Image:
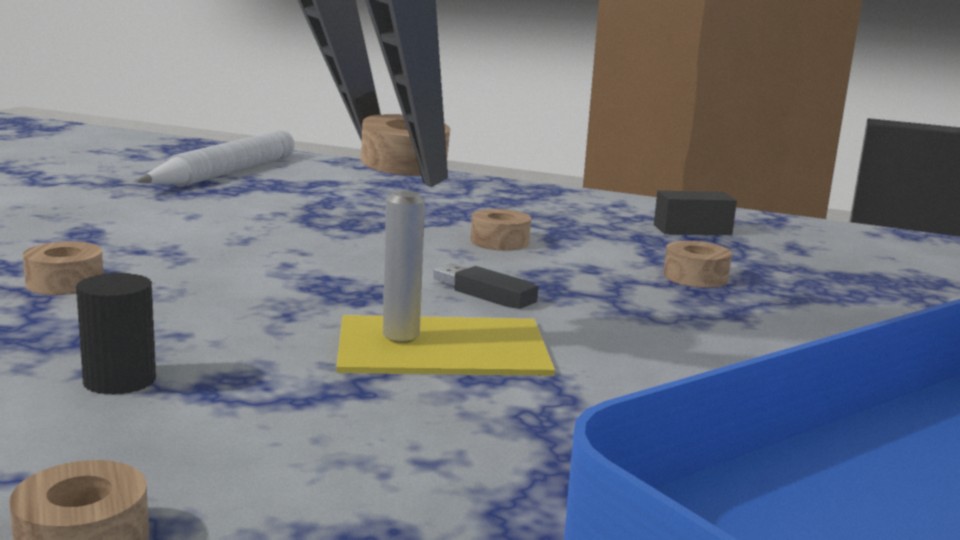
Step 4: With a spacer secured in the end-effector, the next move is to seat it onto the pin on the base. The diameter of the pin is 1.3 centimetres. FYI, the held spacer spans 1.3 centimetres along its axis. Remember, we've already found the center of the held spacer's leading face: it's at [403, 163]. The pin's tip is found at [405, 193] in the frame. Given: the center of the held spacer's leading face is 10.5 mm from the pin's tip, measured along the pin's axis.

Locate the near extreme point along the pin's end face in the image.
[405, 196]

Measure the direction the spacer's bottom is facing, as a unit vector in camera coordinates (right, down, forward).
[-0.11, 0.92, 0.37]

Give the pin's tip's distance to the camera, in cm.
33.3 cm

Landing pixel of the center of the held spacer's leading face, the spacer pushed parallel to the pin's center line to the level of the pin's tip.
[402, 194]

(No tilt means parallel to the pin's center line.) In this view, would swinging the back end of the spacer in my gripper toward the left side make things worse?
No

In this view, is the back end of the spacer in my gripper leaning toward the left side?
No

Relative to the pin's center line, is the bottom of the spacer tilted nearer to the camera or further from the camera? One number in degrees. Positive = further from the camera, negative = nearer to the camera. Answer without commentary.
4.5

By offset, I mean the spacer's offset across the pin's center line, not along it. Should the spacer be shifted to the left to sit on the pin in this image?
No

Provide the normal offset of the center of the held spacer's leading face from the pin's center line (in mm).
1.3
